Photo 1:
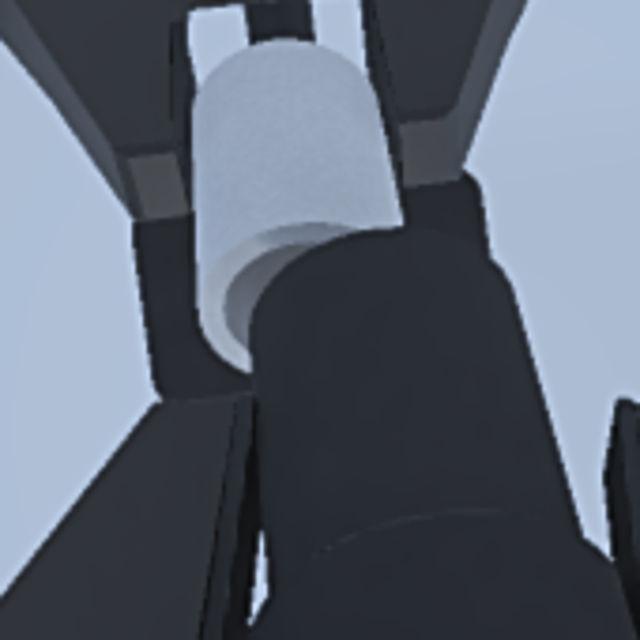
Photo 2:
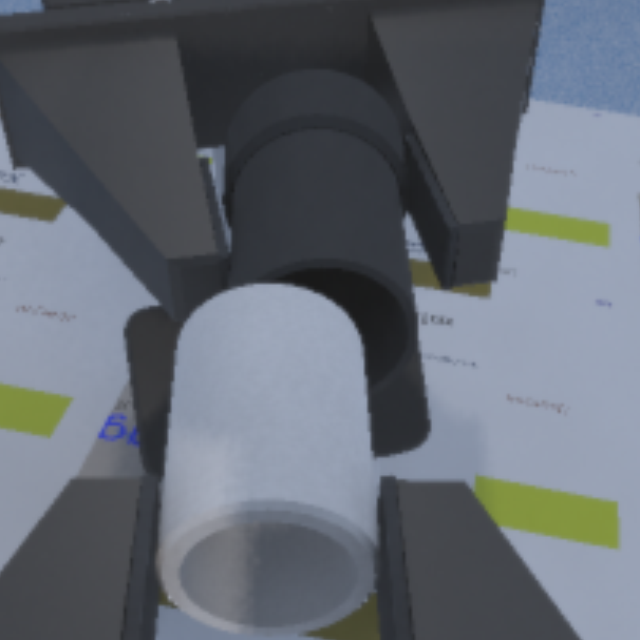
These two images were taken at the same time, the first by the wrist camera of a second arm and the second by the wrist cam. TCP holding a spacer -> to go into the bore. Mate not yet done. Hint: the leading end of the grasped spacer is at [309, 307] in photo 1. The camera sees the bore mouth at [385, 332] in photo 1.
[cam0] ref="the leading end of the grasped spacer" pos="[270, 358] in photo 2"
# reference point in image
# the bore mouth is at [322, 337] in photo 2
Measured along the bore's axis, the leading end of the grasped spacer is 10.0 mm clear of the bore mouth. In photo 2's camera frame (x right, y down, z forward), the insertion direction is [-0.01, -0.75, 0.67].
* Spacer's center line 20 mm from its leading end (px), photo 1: [293, 178]
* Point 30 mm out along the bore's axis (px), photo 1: [348, 129]
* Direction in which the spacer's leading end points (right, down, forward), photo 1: [0.15, 0.75, -0.64]
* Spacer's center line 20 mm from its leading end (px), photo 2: [269, 492]
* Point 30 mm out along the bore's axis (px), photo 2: [331, 526]
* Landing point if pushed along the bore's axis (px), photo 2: [270, 302]
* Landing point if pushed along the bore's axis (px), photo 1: [319, 383]

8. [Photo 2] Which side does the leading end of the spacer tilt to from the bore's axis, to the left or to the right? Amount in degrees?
0 degrees

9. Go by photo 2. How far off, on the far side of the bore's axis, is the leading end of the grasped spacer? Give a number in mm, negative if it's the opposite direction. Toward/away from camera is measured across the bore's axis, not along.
-5.6

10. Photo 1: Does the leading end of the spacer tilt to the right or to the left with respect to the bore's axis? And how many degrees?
0 degrees
